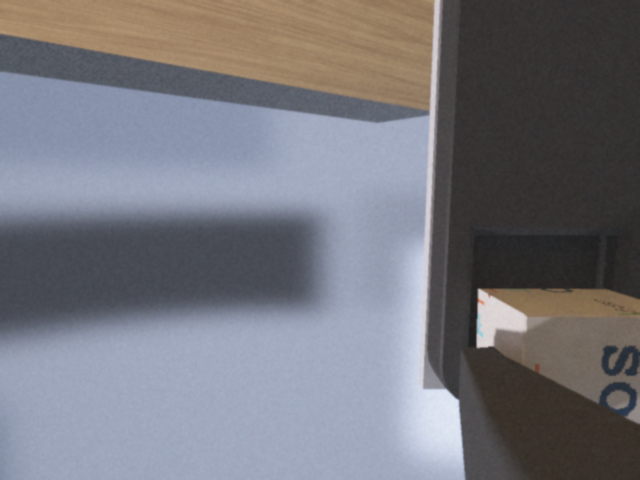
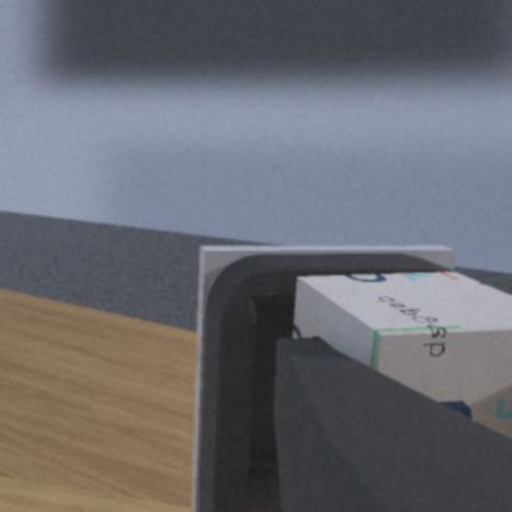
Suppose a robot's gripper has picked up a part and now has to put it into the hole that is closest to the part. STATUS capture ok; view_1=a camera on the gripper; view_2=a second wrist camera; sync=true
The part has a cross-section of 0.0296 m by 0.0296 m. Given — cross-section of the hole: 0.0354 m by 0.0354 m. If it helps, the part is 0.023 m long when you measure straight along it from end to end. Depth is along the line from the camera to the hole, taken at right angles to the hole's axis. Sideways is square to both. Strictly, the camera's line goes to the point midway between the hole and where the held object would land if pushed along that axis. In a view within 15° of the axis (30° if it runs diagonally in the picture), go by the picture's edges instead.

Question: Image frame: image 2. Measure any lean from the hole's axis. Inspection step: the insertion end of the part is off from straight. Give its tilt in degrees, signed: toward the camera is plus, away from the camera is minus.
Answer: 4°

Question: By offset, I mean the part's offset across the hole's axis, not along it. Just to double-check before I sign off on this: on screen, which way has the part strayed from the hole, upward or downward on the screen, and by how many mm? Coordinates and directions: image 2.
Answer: Upward, 8.6 mm

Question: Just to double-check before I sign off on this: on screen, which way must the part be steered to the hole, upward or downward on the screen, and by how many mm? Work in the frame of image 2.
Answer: Downward, 8.6 mm
